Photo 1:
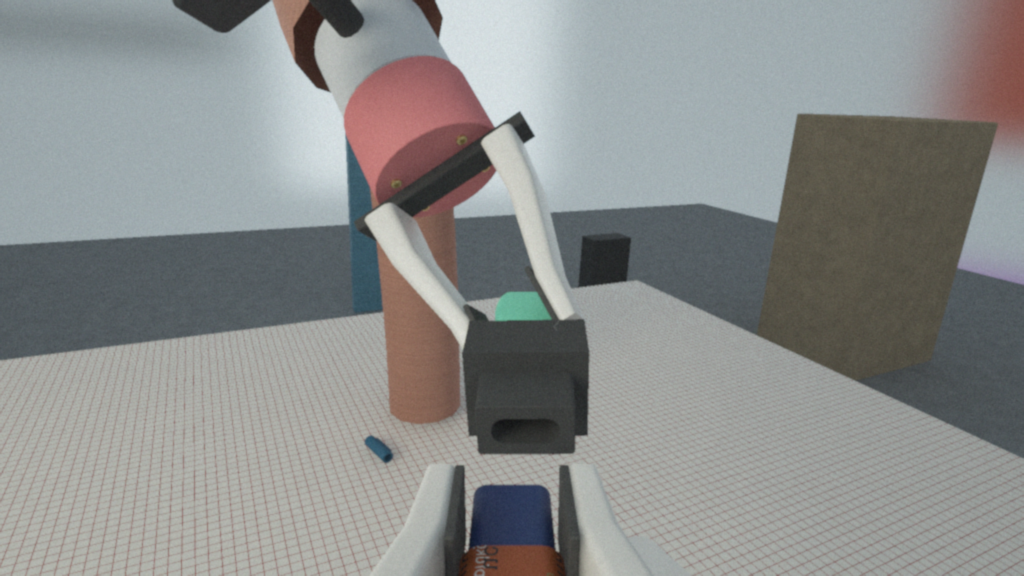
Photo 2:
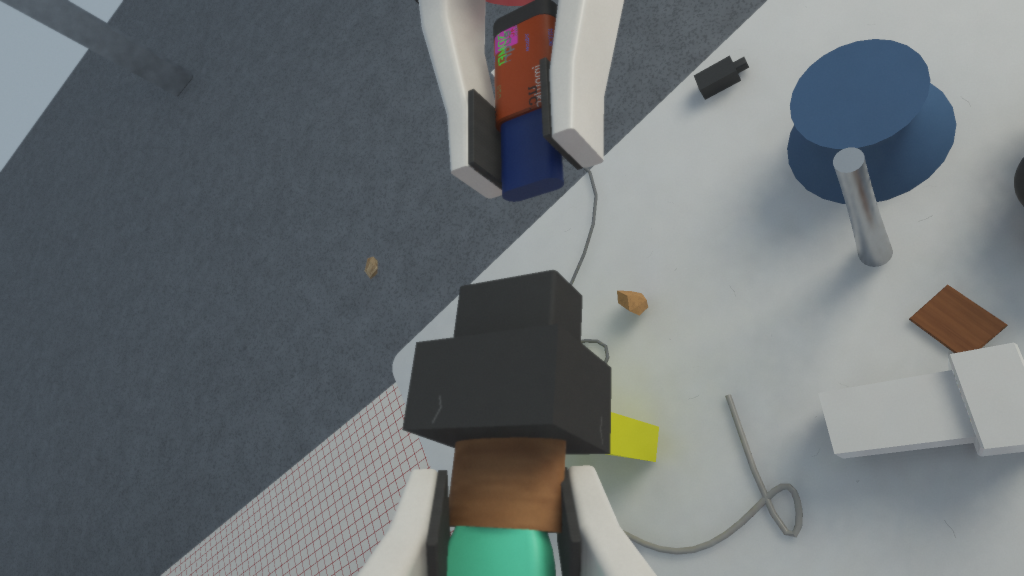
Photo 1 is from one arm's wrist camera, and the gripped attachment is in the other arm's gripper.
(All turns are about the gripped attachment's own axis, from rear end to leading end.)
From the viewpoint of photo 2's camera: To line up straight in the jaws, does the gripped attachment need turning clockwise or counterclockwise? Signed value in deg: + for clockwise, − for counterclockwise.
30.5

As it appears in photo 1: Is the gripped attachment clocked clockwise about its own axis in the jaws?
yes

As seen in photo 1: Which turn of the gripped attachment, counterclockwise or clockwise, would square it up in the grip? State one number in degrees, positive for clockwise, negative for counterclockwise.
-30.5
